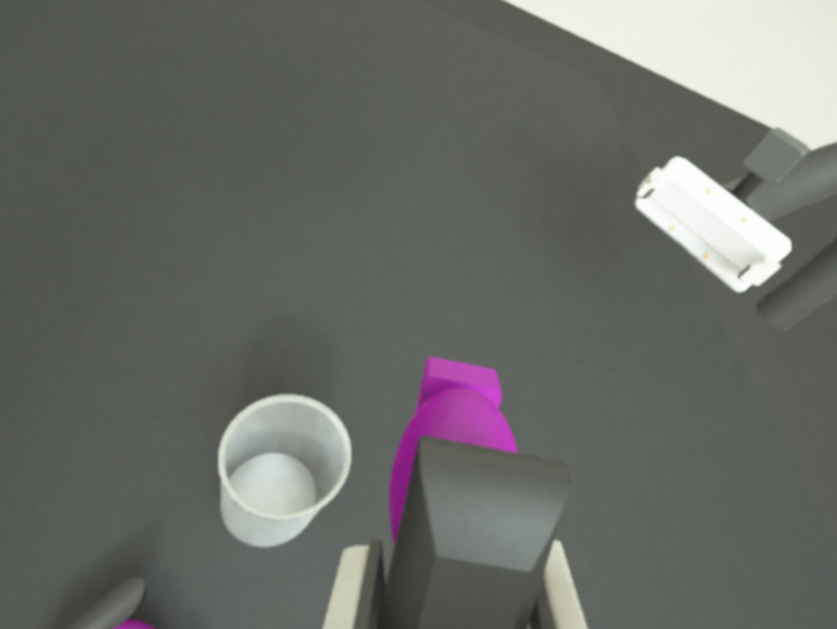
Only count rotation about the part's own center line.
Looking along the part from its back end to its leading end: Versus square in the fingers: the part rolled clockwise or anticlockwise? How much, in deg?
14.2° clockwise
